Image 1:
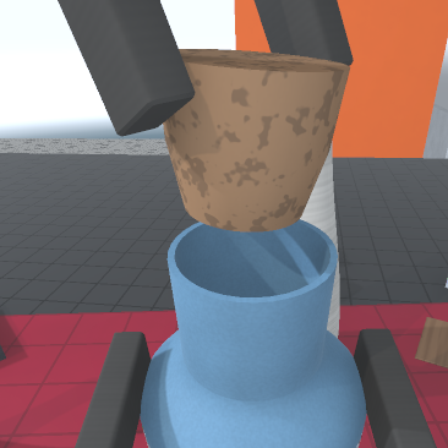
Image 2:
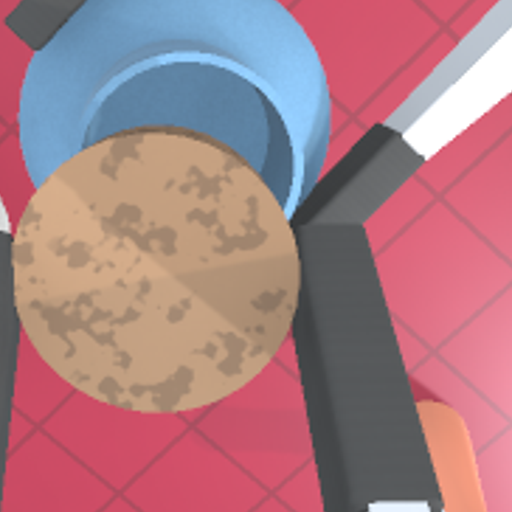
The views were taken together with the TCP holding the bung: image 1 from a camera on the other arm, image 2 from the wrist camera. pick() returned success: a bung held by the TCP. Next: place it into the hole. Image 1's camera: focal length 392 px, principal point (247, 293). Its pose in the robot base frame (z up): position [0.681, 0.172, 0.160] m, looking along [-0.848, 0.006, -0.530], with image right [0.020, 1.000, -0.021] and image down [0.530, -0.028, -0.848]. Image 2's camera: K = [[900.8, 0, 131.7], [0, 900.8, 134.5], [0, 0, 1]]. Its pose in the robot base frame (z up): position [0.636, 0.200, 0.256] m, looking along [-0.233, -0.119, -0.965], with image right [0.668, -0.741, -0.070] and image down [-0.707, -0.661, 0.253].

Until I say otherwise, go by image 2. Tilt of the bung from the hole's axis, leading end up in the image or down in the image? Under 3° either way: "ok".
ok
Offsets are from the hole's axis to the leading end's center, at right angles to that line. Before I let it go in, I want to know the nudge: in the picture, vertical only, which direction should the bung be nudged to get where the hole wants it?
Up
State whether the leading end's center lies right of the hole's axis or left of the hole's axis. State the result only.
left
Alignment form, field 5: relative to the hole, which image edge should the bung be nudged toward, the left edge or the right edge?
Right edge
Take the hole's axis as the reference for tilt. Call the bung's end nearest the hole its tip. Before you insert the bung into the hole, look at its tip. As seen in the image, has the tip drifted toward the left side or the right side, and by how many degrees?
The right side, 5 degrees
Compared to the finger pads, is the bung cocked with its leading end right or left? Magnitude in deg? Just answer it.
5° right
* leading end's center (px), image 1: (243, 205)
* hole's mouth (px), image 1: (252, 249)
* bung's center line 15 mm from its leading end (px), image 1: (248, 131)
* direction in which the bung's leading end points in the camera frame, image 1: [-0.06, 0.81, 0.58]
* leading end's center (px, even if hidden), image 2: (165, 219)
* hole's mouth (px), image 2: (186, 168)
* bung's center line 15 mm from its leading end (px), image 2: (159, 247)
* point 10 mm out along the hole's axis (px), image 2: (190, 183)
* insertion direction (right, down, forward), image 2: [0.01, -0.17, 0.99]
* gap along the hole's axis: 7 mm
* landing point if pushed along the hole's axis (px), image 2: (164, 207)
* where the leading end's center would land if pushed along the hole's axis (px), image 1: (244, 234)
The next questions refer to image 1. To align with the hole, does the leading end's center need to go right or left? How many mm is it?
2 mm right
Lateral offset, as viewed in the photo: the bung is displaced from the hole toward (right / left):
Left
